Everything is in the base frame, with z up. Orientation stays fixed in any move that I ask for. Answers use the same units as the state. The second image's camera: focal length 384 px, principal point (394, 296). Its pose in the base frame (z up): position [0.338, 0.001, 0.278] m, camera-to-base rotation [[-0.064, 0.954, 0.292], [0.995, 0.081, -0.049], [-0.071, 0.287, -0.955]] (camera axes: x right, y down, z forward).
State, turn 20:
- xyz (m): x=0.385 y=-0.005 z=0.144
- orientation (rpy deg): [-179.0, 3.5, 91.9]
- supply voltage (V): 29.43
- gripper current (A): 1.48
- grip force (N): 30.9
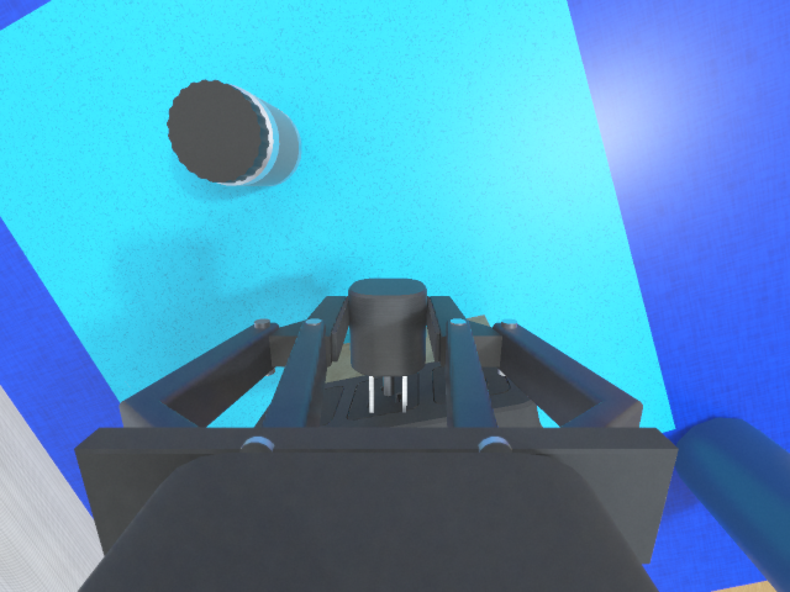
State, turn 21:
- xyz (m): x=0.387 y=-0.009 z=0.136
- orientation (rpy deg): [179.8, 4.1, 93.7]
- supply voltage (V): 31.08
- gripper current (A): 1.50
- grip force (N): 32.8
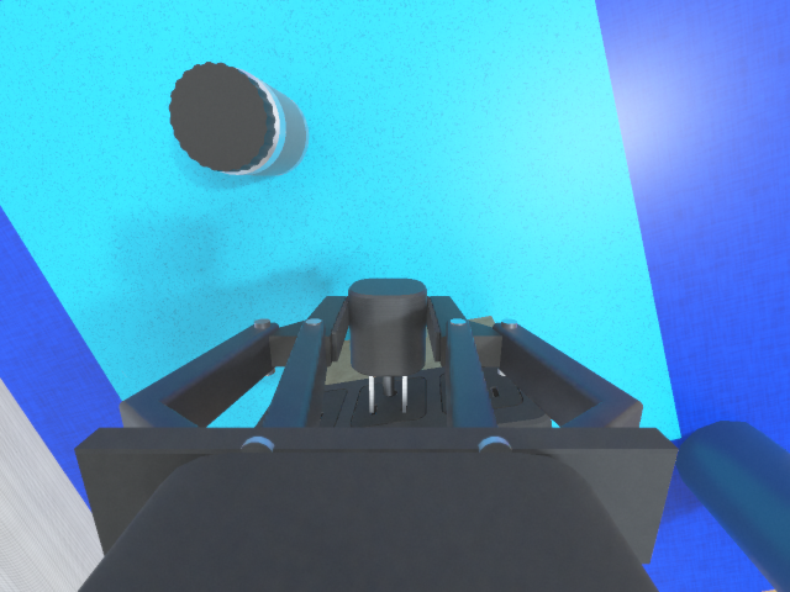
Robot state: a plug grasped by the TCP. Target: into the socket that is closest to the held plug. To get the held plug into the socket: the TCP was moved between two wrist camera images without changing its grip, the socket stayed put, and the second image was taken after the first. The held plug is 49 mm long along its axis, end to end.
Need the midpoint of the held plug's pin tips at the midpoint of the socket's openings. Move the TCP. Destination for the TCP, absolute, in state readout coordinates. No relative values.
x=0.389 y=-0.008 z=0.132
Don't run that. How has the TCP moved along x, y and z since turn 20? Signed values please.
x=0.002 y=-0.004 z=-0.008
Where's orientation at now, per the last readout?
[179.8, 4.1, 93.7]
